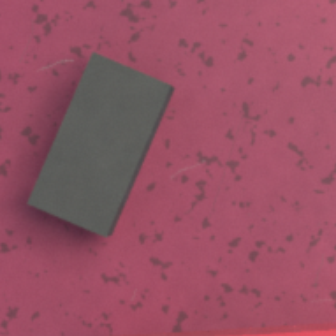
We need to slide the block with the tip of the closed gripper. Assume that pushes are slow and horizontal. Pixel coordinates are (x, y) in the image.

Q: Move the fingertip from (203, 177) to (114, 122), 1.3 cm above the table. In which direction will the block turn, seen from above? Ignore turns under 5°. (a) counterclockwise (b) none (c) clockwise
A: a

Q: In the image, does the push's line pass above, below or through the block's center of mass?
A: Above it

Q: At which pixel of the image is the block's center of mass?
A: (102, 144)

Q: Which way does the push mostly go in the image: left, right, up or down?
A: left
